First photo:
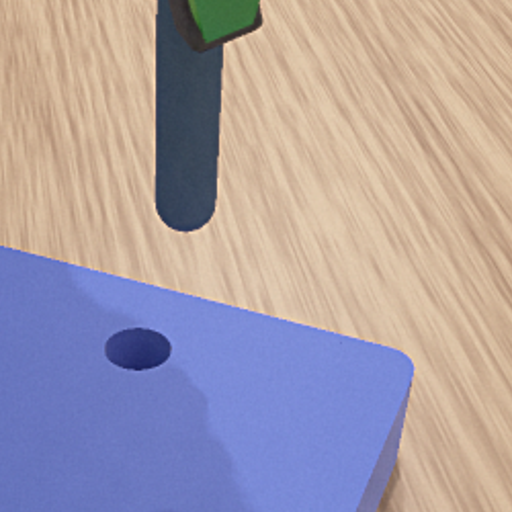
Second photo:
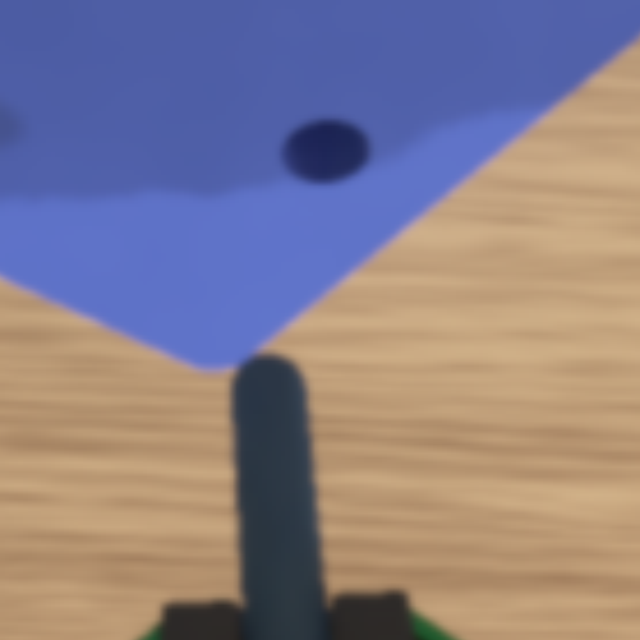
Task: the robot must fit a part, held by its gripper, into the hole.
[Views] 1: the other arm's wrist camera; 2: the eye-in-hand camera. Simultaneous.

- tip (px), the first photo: (185, 226)
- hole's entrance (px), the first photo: (137, 348)
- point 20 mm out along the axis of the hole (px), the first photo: (137, 228)
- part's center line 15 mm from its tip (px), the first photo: (187, 116)
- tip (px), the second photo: (266, 361)
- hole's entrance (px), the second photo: (325, 152)
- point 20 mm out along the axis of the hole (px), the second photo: (342, 296)
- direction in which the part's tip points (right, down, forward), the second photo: [0.00, -0.69, 0.73]
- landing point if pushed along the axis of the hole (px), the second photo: (253, 182)
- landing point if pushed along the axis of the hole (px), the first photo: (181, 377)
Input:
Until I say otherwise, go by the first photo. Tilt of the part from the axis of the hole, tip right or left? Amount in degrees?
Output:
0°
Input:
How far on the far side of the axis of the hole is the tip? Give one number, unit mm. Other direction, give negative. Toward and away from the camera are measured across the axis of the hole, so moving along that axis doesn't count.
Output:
-6.3
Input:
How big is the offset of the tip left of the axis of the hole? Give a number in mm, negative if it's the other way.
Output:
-6.0
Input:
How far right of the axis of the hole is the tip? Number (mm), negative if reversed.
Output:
6.0
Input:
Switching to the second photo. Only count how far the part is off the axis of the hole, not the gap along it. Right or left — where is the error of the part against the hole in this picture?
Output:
Left
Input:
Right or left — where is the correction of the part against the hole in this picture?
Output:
Right
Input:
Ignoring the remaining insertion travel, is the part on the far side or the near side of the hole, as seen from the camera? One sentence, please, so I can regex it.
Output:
It is on the far side.
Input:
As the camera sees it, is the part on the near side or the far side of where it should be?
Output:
the far side
